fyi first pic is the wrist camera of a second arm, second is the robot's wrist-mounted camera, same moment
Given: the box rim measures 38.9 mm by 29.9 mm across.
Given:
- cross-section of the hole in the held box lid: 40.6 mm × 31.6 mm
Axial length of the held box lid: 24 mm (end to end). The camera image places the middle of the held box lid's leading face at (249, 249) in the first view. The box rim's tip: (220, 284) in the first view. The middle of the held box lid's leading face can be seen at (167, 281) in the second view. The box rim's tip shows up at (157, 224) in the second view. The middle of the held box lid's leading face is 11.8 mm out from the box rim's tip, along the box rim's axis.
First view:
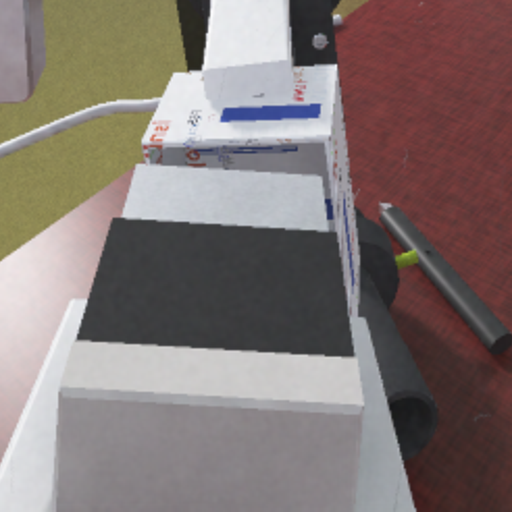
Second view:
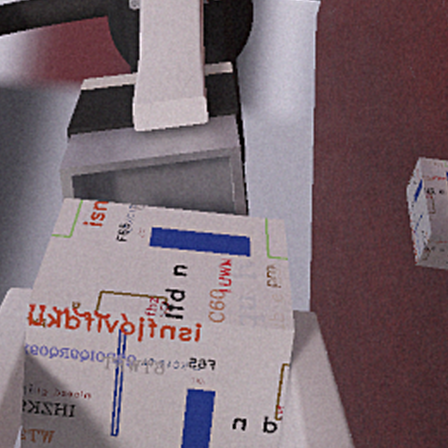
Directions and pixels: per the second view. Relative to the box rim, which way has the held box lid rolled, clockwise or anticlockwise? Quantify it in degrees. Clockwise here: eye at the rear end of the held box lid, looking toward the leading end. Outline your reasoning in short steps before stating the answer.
Across its leading end, its midline runs from (61, 270) to (274, 292)
Matched to the box rim, that would run from (61, 288) to (274, 274)
So it's rolled about 11° clockwise
=> 11 degrees clockwise
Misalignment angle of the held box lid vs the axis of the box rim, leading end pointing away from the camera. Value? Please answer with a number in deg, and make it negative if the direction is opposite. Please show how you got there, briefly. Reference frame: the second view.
Leading end at (167, 281)
20 mm back along its center line: (155, 380)
If it were straight, that would be at (164, 365)
The difference has a component of 16.2 px further from the camera
At about 5.65 px/mm, that's 16.2 / 5.65 = 2.9 mm
Its rear end leans asin(2.9 / 20) = 8° that way, so its leading end points nearer to the camera
=> -8
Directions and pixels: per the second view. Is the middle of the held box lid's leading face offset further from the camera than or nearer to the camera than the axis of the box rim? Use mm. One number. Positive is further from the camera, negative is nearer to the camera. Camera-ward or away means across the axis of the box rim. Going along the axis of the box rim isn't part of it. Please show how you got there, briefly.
The second view: leading end at (167, 281), box rim at (157, 224)
The first view: leading end at (249, 249), box rim at (220, 284)
Let g be the gap along the axis, d the offset away from the second view's camera, and s the offset to the right in the second view
s ≈ 2.7 mm
In the second view it looks 9.9 mm out along the axis: 0.54 g + 0.84 d - 0.01 s = 9.9
In the first view it looks 4.6 mm across the axis (right is positive): 0.99 d + 0.15 s = 4.6
Solving: g = 11.8 mm, d = 4.2 mm
=> 4.2
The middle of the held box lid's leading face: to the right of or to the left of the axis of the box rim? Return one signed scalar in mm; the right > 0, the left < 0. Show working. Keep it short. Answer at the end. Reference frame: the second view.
Leading end at (167, 281), box rim at (157, 224)
Gap along the axis ≈ 11.8 mm
Pushed straight on, it lands at (169, 243)
Its miss has a component of 12.3 px to the right
Scale that way ≈ 4.63 px/mm
Offset = 12.3 / 4.63 = 2.7 mm
=> 2.7
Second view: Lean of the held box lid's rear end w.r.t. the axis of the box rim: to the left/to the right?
left
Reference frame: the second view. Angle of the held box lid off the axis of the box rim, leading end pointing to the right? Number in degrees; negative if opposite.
4
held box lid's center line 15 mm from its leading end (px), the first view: (261, 193)
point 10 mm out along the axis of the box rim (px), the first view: (223, 244)
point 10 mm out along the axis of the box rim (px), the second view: (155, 255)
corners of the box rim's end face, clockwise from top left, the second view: (59, 168), (240, 146), (253, 277), (75, 302)
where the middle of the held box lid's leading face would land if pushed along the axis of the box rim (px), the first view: (247, 297)
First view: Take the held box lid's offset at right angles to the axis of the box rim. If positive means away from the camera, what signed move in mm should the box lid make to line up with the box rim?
-2.1 mm
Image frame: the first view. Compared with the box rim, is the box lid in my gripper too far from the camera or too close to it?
It's too far from the camera.
